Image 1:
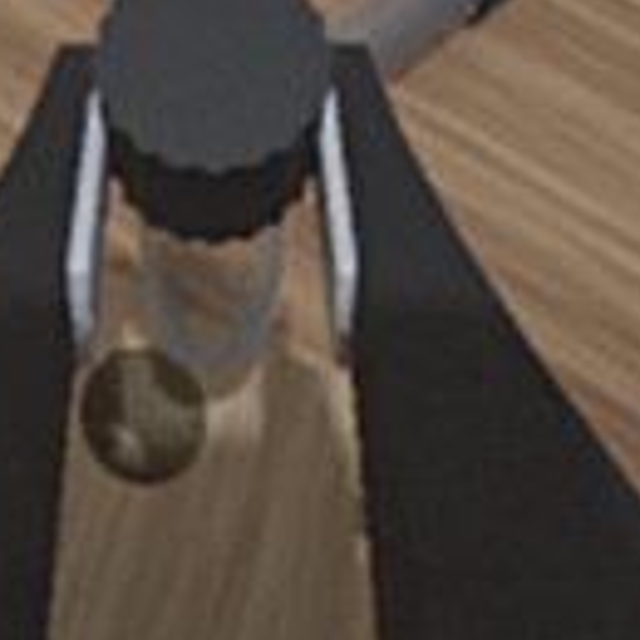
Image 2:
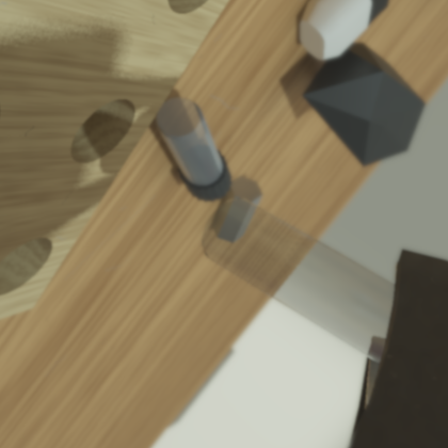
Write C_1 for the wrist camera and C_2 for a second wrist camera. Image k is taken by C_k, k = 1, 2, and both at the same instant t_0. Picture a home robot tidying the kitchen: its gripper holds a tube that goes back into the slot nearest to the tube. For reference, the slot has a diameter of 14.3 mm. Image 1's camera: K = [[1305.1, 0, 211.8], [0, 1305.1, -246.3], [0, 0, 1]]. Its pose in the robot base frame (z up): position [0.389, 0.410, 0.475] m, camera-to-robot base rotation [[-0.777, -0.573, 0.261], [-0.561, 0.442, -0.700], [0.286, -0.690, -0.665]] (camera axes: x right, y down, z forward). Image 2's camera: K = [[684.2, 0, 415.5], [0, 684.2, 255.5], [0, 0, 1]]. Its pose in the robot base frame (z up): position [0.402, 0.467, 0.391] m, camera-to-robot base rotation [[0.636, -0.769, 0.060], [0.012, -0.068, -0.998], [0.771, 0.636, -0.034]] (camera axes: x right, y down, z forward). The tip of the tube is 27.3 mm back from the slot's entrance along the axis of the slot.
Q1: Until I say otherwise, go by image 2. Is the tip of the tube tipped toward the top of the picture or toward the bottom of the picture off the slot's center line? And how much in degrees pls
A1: 8° down
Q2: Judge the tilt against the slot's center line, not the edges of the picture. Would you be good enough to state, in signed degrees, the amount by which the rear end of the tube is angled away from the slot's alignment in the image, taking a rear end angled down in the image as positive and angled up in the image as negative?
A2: -8°
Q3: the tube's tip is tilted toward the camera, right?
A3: no
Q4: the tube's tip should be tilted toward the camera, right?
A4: yes
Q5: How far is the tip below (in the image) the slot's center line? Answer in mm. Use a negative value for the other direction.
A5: -1
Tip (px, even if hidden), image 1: (212, 305)
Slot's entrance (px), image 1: (143, 413)
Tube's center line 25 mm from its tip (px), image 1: (212, 208)
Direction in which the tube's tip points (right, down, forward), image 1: [0.00, 0.63, 0.77]
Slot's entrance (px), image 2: (104, 131)
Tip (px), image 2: (224, 227)
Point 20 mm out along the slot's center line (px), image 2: (190, 203)
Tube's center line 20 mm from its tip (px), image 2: (315, 281)
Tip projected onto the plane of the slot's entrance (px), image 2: (106, 129)
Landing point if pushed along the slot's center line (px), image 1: (139, 408)
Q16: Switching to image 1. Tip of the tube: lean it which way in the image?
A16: Left
